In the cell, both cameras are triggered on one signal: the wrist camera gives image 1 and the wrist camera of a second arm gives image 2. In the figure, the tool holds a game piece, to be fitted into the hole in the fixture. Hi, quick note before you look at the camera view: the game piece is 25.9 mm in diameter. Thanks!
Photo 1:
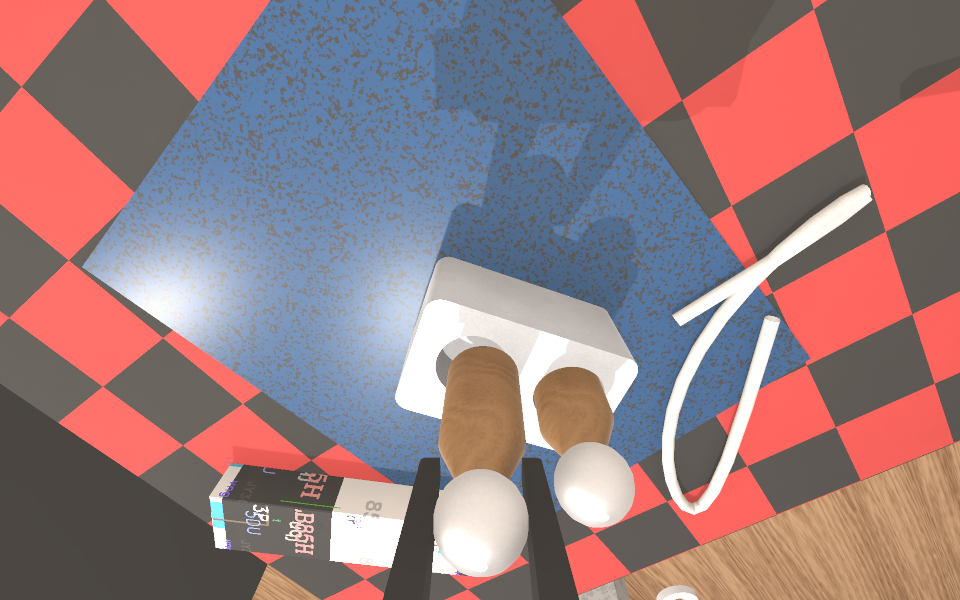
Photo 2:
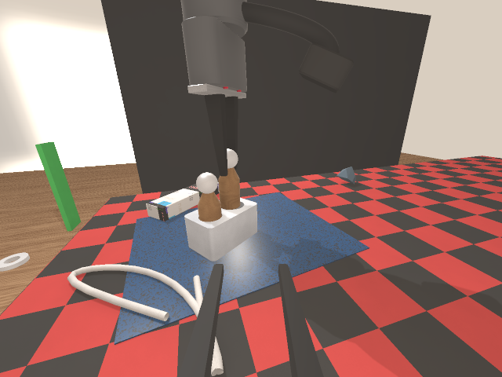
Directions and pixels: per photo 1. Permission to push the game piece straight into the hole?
No. Move the game piece 0.004 m left and 0.003 m toward the camera. Then push it straight in.
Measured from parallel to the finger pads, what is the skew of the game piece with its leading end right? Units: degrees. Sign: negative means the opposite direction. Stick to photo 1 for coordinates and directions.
1
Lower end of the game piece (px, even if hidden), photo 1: (483, 375)
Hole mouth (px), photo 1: (472, 367)
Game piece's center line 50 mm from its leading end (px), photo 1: (481, 486)
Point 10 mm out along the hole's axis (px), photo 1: (472, 384)
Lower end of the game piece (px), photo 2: (230, 205)
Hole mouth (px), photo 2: (233, 204)
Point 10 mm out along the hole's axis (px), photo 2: (233, 197)
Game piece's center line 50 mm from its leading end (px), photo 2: (228, 167)
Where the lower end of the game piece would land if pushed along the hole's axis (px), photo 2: (230, 205)
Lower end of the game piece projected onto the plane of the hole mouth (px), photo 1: (483, 374)
